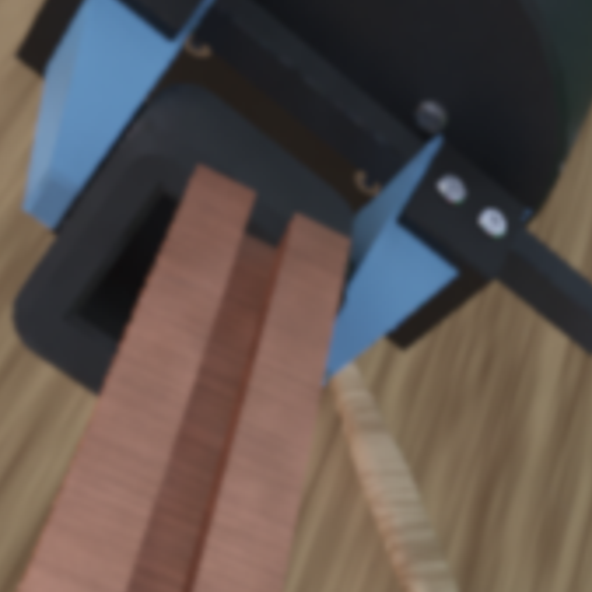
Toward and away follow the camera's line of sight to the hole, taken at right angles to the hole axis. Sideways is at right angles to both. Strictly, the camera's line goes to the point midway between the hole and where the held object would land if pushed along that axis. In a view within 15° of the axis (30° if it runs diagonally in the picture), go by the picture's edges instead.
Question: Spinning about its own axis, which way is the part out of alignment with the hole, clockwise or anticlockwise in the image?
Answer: It's out anticlockwise.

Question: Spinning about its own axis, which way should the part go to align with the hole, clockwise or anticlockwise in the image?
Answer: It should go clockwise.

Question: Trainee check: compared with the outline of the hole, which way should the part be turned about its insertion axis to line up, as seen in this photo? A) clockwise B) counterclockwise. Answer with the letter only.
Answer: A

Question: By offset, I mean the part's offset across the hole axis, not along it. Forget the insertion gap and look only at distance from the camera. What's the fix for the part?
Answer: Move it away from the camera.

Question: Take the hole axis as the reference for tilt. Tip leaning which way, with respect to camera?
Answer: Toward the camera.

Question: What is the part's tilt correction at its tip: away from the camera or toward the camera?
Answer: The tip needs 9° away from the camera.

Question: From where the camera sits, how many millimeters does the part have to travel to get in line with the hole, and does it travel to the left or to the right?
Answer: 5.4 mm, to the left

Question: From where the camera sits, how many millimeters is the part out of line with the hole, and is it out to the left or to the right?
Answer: 5.4 mm, to the right

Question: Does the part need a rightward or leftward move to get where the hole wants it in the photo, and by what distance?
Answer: Leftward, 5.4 mm
